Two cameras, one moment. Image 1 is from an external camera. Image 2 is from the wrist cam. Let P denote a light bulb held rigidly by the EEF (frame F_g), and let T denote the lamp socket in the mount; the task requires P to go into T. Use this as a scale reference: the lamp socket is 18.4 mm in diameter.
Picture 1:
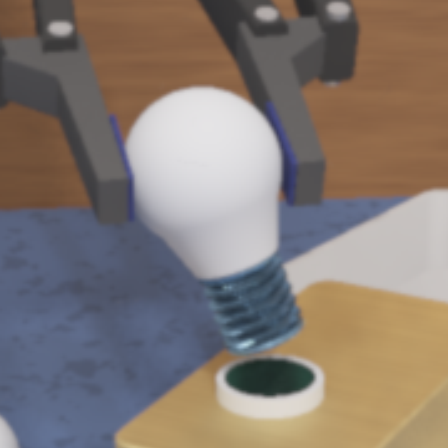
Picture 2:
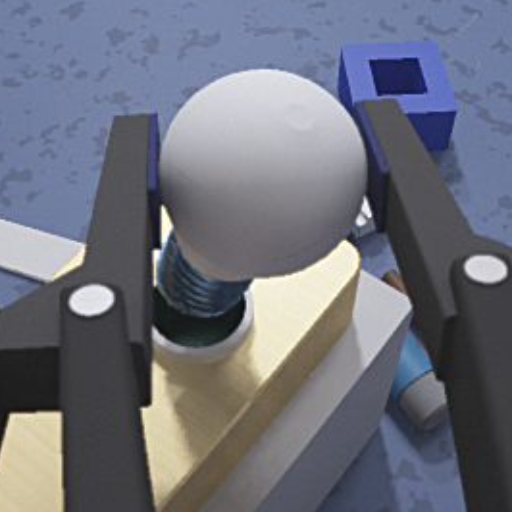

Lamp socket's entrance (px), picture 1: (270,377)
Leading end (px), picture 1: (266,337)
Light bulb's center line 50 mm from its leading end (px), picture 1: (175,98)
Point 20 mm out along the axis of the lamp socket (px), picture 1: (269,284)
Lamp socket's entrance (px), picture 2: (197,304)
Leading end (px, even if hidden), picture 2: (198,275)
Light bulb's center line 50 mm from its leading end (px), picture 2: (297,119)
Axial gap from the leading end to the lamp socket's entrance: 9.0 mm
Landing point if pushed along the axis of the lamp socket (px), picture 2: (201,302)
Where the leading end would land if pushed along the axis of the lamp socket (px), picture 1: (266,378)
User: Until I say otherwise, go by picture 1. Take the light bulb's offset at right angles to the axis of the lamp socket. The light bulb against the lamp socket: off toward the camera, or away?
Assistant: toward the camera
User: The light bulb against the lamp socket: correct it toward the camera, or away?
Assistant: away
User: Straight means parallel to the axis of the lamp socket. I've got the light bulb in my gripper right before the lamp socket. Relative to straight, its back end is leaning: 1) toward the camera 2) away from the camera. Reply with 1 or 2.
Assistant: 2
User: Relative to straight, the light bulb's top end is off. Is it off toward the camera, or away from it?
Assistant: away
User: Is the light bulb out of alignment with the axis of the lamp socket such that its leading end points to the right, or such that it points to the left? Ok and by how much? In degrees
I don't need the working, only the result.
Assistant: Right, 19.2°
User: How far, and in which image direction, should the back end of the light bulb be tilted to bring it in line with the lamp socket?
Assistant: 19.2° to the right
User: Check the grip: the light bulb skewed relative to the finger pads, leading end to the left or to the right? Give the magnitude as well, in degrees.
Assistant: Right, 17.5°
